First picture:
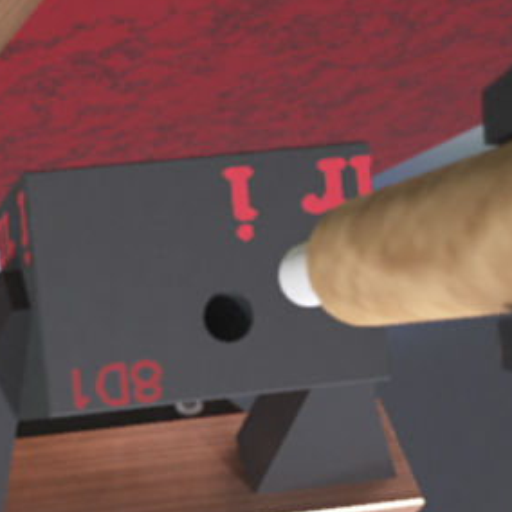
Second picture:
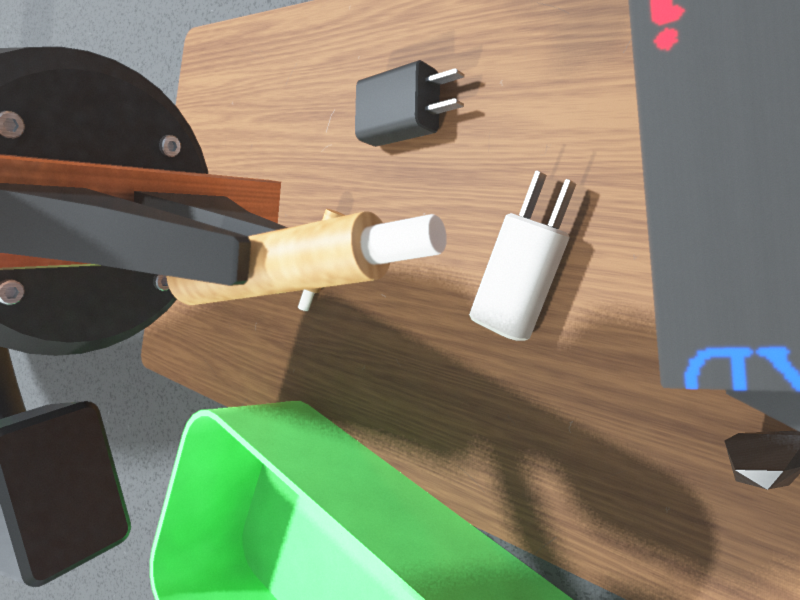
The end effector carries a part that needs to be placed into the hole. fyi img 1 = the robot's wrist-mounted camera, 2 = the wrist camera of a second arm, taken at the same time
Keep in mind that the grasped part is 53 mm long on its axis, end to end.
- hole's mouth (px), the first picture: [228, 316]
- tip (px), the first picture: [308, 274]
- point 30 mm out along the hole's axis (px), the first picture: [352, 278]
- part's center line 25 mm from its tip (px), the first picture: [468, 238]
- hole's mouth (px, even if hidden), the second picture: [662, 163]
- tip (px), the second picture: [437, 234]
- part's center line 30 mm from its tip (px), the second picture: [279, 261]
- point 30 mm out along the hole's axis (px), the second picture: [430, 205]
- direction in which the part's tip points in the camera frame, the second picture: [0.84, -0.10, -0.53]
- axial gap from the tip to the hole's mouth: 29.7 mm
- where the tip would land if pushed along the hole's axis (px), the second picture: [666, 200]
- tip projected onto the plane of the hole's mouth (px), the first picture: [195, 313]
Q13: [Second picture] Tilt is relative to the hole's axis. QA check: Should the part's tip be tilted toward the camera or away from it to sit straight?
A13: The tip should be tilted 3° toward the camera.
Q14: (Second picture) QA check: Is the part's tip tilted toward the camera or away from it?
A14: The tip is tilted 3° away from the camera.
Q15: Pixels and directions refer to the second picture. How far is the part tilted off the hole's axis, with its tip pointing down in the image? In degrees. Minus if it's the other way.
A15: -1
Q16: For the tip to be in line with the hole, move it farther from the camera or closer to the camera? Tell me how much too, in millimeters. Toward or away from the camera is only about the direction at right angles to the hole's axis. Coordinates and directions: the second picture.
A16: closer, 0.3 mm
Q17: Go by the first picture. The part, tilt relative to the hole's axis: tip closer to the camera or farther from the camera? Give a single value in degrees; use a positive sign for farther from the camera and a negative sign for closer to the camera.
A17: 2
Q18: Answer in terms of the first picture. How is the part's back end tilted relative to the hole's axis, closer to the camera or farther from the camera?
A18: closer
